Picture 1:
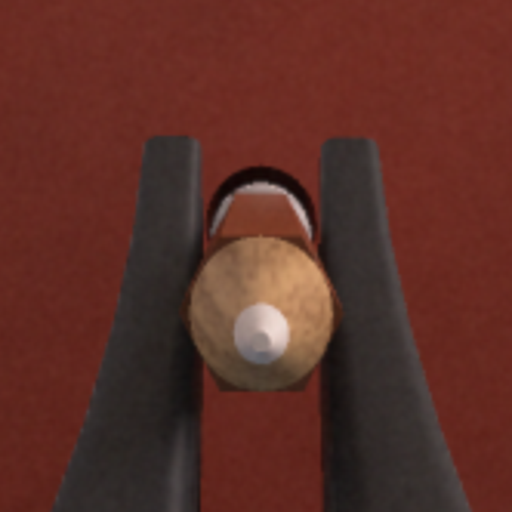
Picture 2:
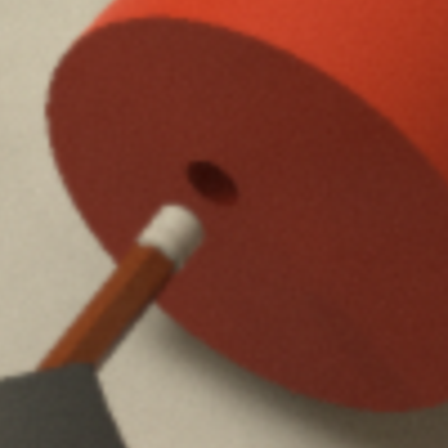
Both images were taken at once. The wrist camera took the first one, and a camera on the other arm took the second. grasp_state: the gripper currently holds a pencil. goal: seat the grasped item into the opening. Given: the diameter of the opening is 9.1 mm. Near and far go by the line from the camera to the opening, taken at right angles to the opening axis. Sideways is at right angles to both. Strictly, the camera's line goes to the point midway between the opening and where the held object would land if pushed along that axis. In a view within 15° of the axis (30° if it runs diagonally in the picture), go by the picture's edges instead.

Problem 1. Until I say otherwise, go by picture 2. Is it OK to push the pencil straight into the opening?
Yes. It's lined up and straight, so slide it straight in.
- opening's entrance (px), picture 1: (261, 225)
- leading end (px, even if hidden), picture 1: (261, 234)
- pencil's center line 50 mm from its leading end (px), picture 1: (261, 278)
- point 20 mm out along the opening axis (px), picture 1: (260, 236)
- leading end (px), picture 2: (185, 220)
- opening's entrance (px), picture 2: (212, 183)
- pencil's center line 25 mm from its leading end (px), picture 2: (91, 339)
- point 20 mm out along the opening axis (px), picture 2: (139, 275)
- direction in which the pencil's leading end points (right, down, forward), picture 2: [0.53, -0.70, 0.48]
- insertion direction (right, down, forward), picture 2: [0.53, -0.70, 0.48]
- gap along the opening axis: 8.1 mm
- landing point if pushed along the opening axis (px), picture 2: (214, 184)
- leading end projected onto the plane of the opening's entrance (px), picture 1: (261, 229)
